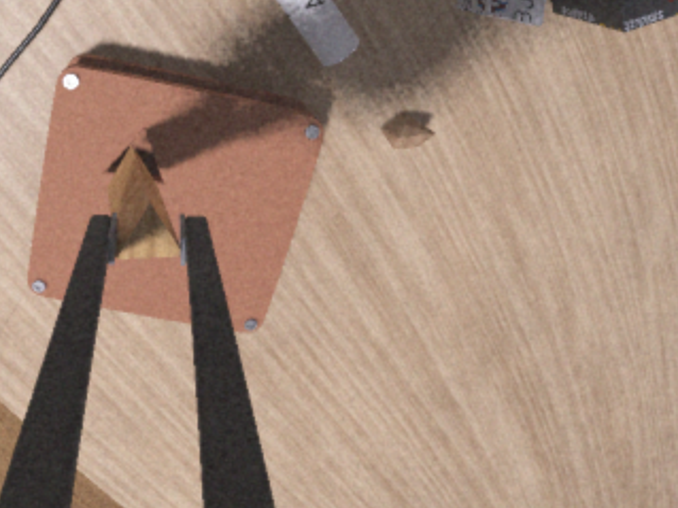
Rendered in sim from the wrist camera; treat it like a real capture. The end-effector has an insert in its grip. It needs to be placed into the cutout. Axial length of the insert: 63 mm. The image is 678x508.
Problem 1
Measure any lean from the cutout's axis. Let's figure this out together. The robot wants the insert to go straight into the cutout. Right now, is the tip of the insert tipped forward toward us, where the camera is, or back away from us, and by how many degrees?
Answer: Back away from us, 4.4 degrees.
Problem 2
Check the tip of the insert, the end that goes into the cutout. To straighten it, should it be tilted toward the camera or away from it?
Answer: Toward the camera
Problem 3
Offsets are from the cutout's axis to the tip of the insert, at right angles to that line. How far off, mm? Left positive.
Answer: 2 mm
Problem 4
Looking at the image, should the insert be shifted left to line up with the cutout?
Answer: No
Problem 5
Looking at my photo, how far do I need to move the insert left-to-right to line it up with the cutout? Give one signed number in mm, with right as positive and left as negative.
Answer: +2 mm
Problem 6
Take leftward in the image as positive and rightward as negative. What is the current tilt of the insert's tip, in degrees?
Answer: 6.5°
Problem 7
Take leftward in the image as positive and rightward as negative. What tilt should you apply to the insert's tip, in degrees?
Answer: -6.5°
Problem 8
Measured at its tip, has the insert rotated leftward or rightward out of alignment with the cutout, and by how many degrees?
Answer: Leftward, 6.5°
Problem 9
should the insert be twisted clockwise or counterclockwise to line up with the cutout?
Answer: clockwise
